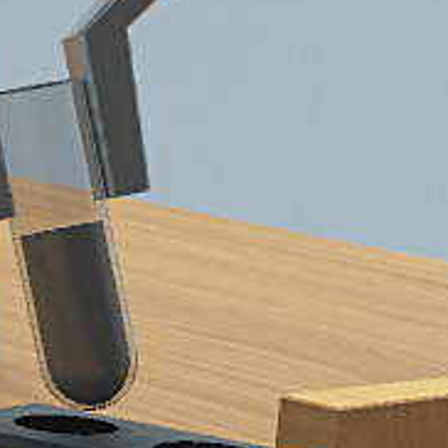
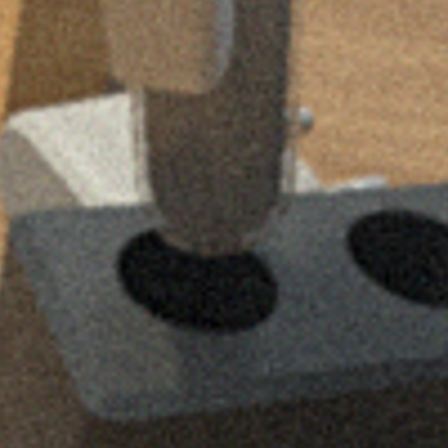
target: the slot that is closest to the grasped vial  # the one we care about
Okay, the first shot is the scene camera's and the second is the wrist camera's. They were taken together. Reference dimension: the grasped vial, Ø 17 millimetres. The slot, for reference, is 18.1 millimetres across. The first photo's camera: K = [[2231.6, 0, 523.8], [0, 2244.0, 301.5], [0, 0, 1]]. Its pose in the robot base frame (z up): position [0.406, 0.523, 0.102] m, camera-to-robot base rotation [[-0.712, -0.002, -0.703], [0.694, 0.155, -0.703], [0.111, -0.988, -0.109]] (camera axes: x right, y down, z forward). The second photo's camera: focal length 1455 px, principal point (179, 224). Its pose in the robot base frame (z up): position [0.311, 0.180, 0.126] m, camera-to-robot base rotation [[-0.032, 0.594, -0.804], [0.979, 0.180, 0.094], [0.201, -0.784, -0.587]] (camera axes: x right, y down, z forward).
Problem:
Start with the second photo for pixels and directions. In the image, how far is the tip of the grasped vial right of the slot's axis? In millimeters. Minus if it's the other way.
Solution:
0.5

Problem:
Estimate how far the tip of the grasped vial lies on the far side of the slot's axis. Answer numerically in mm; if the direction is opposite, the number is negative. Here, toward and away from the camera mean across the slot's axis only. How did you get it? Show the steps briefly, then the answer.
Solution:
The second photo: tip at (216, 228), slot at (198, 277)
The first photo: tip at (98, 408), slot at (66, 424)
Let g be the gap along the axis, d the offset away from the second photo's camera, and s the offset to the right in the second photo
s ≈ 0.5 mm
In the second photo it looks 5.7 mm out along the axis: 0.79 g + 0.61 d = 5.7
In the first photo it looks 5.3 mm across the axis (right is positive): 0.9 d + 0.43 s = 5.3
Solving: g = 2.9 mm, d = 5.6 mm
Answer: 5.6

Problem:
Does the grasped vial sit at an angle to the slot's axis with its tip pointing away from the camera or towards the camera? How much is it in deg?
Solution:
13 degrees away

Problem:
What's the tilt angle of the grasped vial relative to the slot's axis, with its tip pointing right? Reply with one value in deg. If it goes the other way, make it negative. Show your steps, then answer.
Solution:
Tip at (216, 228)
10 mm back along its center line: (215, 163)
If it were straight, that would be at (236, 153)
The difference has a component of 17.8 px left
At about 9.58 px/mm, that's 17.8 / 9.58 = 1.9 mm
Its rear end leans asin(1.9 / 10) = 11° that way, so its tip points right
Answer: 11
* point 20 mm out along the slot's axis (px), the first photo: (76, 310)
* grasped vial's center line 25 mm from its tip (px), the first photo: (69, 268)
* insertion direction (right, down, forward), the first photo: [-0.11, 0.99, 0.11]
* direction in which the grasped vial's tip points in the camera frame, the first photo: [0.19, 0.98, 0.09]
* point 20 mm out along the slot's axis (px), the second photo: (240, 123)
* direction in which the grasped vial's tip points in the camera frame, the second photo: [0.03, 0.67, 0.74]
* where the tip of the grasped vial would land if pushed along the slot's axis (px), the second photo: (210, 248)
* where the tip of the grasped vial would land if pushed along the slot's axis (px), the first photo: (97, 424)
